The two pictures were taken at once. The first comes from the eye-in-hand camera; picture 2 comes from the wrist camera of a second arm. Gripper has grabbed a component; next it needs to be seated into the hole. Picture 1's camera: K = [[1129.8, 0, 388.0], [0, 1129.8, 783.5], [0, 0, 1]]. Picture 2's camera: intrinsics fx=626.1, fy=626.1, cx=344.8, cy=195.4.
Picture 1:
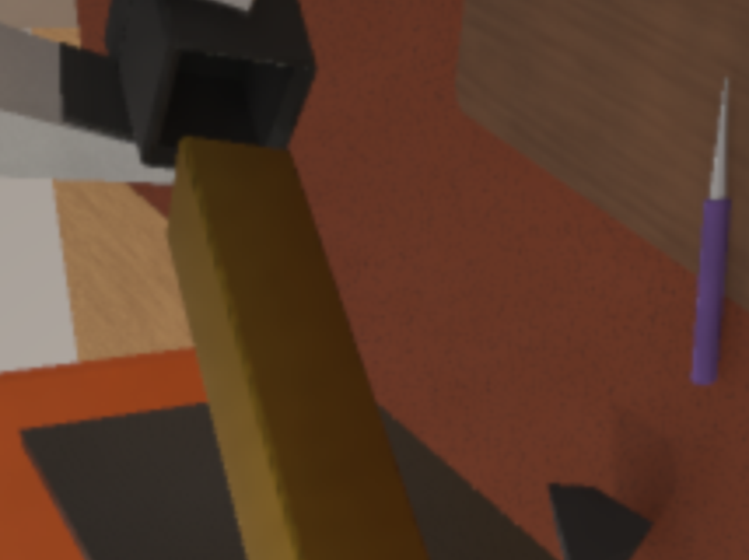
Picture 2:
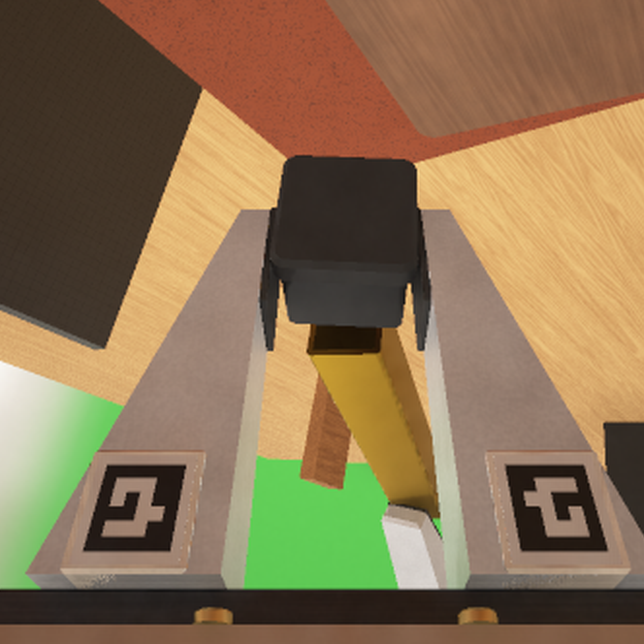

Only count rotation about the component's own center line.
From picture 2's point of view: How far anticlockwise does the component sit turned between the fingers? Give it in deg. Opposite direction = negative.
19
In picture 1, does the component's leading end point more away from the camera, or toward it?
away
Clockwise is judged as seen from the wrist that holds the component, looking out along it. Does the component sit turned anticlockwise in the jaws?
no
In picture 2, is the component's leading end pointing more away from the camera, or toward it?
toward
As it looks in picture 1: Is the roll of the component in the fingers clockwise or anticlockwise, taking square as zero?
clockwise
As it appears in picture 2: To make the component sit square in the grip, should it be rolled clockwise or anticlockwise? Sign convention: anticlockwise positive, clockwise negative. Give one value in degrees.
-19
